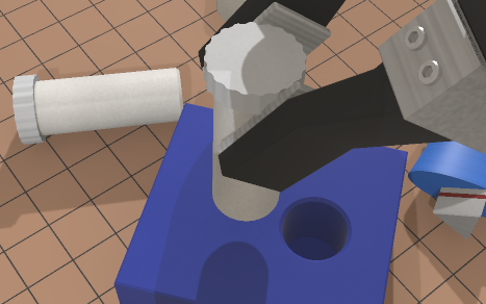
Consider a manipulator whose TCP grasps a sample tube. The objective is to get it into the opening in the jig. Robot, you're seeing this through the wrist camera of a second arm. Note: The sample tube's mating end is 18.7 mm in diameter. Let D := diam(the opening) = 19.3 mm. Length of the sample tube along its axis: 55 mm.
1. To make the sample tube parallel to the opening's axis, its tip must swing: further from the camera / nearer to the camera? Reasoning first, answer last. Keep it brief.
If it were straight, the sample tube would be seen about 31° from end-on
It's seen about 35° from end-on
Its rear end leans 35 - 31 = 4° further from the camera, so its tip points nearer to the camera
=> Further
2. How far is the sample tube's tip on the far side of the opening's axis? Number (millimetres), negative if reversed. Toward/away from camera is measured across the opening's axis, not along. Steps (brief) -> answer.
Tip at [245, 194], opening at [315, 228]
Gap along the axis ≈ 11.3 mm
Pushed straight in, it lands at [245, 214]
Its miss has a component of 6.5 px further from the camera
Scale that way ≈ 3.03 px/mm
Offset = 6.5 / 3.03 = 2.1 mm
=> 2.1
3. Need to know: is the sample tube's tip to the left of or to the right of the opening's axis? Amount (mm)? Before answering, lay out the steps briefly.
Tip at [245, 194], opening at [315, 228]
Gap along the axis ≈ 11.3 mm
Pushed straight in, it lands at [245, 214]
Its miss has a component of 71.3 px to the left
Scale that way ≈ 3.42 px/mm
Offset = 71.3 / 3.42 = 20.8 mm
=> 20.8 mm left
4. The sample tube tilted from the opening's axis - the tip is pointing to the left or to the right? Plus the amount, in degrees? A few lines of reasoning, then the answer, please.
Tip at [245, 194]
50 mm back along its center line: [254, 71]
If it were straight, that would be at [248, 82]
The difference has a component of 4.0 px to the right
At about 4.37 px/mm, that's 4.0 / 4.37 = 0.9 mm
Its rear end leans asin(0.9 / 50) = 1° that way, so its tip points to the left
=> 1° left
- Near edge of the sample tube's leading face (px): [242, 219]
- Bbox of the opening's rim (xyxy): [282, 200, 348, 258]
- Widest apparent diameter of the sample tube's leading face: 60 px
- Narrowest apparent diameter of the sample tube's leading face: 49 px
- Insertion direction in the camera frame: [-0.06, 0.59, 0.81]
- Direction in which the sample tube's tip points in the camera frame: [-0.09, 0.64, 0.76]
